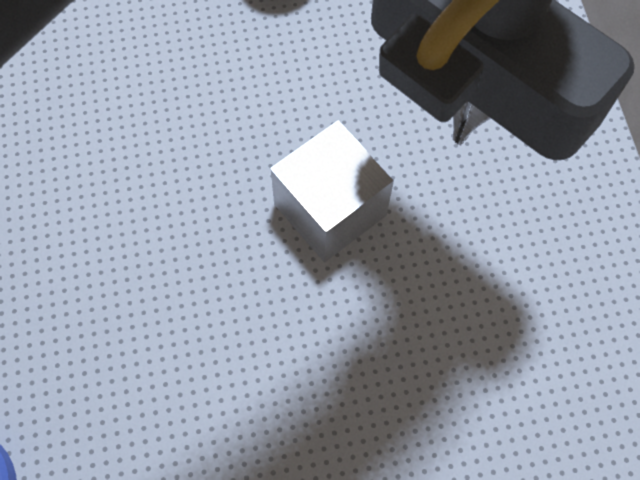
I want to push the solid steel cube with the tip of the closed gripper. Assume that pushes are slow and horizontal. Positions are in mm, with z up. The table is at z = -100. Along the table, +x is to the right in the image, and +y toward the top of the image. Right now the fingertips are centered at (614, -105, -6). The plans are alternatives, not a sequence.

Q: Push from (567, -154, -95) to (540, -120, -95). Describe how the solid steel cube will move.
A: It slides along with almost no turn.

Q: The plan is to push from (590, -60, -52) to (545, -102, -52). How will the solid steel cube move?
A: It slides along with almost no turn.

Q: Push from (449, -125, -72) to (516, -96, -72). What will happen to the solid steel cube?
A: It slides, and turns clockwise by about 25° (seen from above).

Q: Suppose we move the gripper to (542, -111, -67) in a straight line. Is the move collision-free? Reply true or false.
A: false

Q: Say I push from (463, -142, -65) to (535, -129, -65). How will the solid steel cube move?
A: It slides, and turns counterclockwise by about 25° (seen from above).

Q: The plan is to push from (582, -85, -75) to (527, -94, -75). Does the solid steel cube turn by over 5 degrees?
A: Yes
